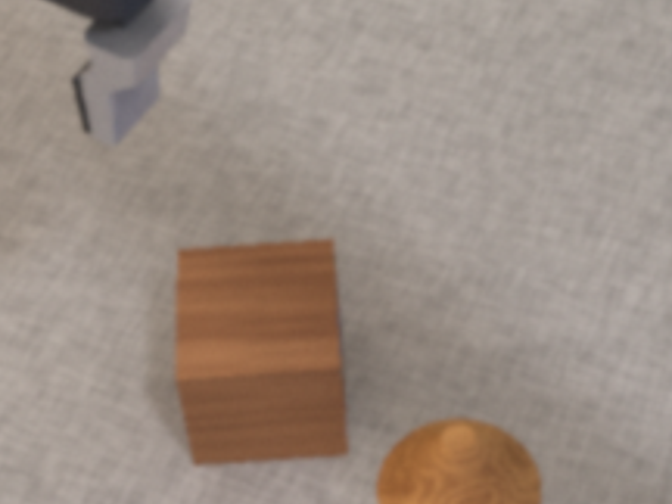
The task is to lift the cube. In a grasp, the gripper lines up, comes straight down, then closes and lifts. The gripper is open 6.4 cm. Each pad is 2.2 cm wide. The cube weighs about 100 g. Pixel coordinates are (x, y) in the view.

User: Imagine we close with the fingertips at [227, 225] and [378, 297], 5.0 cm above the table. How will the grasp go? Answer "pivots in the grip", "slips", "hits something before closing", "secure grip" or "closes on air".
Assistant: slips
